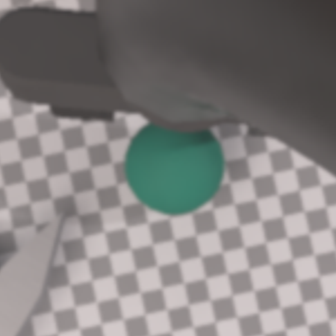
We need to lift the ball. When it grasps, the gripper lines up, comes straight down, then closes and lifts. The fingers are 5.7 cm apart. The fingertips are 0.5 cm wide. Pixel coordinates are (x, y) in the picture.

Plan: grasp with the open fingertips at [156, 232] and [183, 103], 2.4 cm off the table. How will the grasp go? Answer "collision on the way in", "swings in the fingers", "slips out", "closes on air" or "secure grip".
secure grip
